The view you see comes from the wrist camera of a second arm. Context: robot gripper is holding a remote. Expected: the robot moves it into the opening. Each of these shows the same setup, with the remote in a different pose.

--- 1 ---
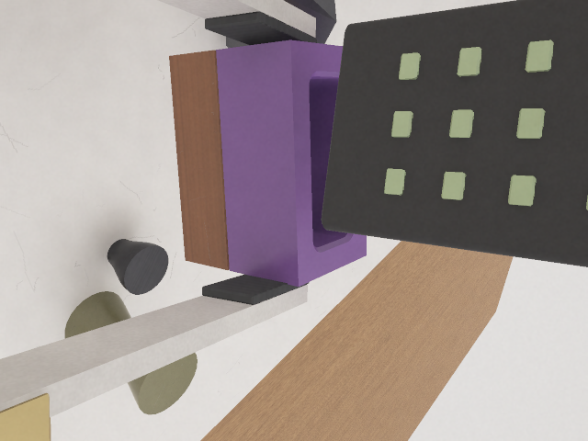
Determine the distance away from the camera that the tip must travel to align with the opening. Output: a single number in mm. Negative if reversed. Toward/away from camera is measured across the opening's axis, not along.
18
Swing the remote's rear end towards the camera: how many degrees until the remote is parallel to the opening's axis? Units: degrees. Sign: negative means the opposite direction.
0
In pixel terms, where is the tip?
[353, 133]
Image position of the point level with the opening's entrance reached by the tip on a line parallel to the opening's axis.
[295, 132]
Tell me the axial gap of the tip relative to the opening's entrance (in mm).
17

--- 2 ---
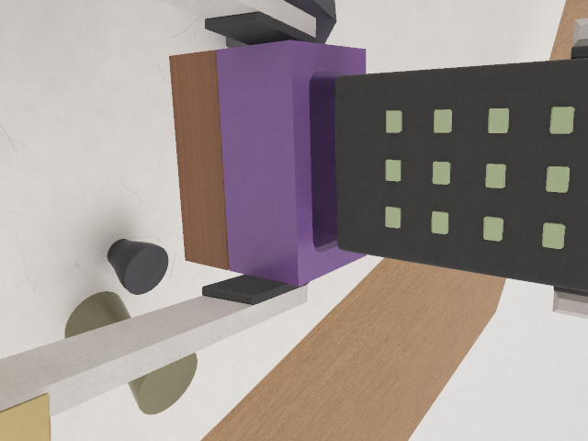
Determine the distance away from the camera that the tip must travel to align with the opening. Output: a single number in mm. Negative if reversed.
0
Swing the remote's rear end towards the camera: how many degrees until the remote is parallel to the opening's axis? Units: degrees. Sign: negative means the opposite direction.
0
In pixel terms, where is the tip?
[353, 163]
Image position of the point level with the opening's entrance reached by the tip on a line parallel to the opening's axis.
[333, 162]
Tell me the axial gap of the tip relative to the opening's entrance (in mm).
6

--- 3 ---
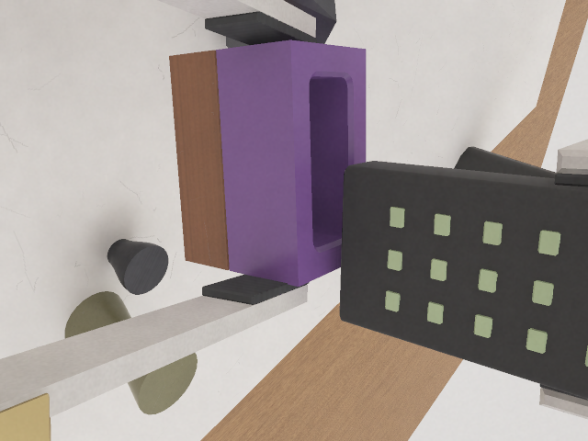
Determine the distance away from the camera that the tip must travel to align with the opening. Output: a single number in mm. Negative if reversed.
-11
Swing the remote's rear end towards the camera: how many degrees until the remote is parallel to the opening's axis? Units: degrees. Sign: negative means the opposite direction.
1
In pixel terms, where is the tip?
[357, 240]
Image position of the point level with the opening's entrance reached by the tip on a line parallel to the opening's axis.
[346, 238]
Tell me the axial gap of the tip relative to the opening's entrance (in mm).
4
